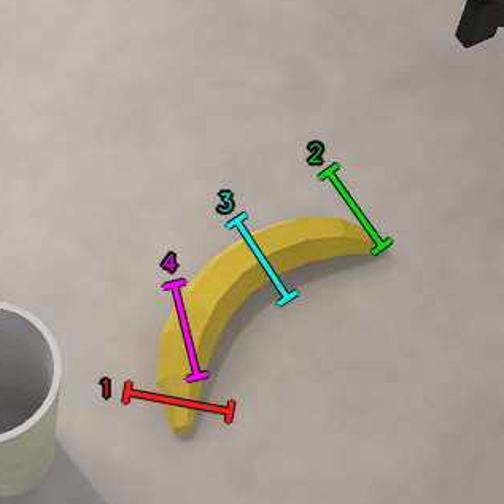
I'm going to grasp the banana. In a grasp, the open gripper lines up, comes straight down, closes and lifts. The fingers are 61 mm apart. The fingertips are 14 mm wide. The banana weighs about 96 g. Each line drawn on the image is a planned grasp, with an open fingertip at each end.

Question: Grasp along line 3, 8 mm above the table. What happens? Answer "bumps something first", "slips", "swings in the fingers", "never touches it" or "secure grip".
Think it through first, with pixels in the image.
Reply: Open fingertips: (236, 220) and (287, 298)
Way in: clear.
The fingers overlap it by 20 mm from their tips.
Width at the pads: 33 mm
Once gripped, the pads press on it about 5° from head-on.
Weight: about 96 g
Center of mass: (243, 289), 26 mm horizontally from the middle of where it's gripped
The pads can hold that.
Answer: secure grip
